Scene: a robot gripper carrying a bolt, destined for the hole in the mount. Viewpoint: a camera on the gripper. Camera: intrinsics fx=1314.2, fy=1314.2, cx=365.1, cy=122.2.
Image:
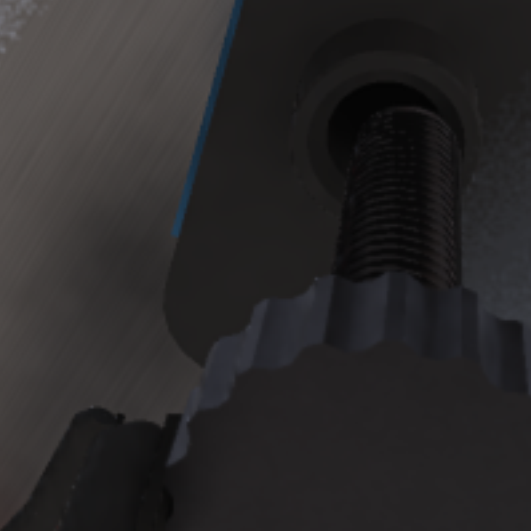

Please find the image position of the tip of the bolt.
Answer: [406, 153]

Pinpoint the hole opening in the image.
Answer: [386, 144]

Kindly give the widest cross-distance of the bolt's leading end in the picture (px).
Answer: 105 px

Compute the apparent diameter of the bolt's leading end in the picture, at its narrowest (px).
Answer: 95 px

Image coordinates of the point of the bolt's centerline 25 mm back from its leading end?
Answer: [397, 263]

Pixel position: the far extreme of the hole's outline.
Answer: [386, 199]

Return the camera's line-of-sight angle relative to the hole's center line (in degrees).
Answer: 21.8°

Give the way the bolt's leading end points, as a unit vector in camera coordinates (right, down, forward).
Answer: [0.06, -0.38, 0.92]

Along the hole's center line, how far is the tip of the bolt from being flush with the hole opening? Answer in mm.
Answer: 0.6 mm

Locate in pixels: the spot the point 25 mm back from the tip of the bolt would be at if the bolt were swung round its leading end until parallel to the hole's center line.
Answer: [408, 256]

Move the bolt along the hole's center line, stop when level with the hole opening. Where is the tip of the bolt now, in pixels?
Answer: [406, 150]

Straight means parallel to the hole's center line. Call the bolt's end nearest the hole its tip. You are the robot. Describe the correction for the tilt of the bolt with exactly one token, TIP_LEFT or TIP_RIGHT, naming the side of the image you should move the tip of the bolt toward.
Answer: TIP_LEFT

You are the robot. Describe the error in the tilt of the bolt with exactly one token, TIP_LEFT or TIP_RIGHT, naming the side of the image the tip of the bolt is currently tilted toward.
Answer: TIP_RIGHT

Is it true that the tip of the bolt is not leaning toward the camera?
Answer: No

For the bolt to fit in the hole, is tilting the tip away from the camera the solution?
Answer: Yes

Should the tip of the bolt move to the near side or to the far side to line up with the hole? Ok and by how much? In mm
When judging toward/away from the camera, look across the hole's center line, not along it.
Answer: Near side, 0.8 mm

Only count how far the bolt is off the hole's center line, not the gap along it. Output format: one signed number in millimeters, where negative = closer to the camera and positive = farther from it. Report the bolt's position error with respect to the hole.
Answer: 0.8

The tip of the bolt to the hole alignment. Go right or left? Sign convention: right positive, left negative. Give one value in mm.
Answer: -2.2
